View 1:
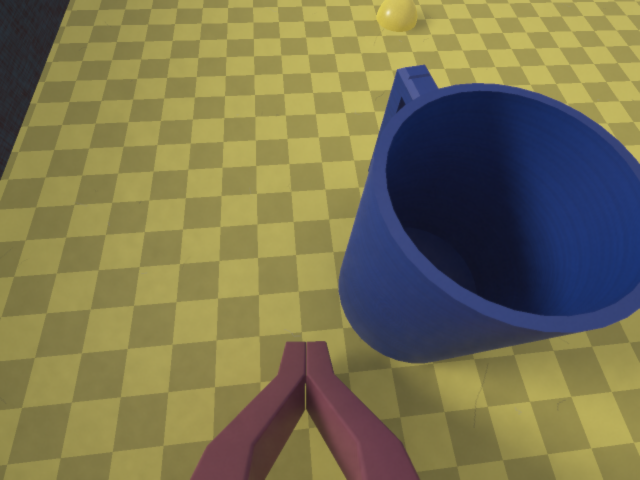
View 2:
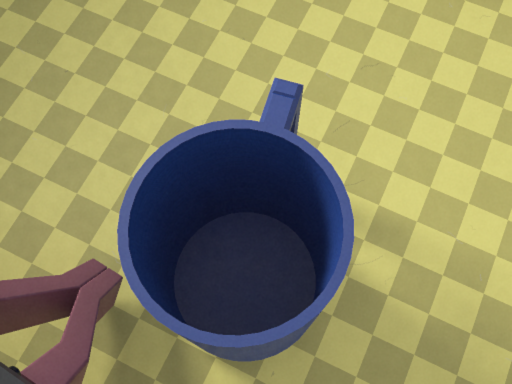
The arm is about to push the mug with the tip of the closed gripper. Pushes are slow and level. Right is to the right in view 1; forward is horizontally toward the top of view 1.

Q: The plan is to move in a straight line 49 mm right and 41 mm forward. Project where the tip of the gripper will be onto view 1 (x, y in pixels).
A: (404, 272)

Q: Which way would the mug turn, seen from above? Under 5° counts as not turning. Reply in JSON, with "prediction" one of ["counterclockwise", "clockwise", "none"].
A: {"prediction": "none"}
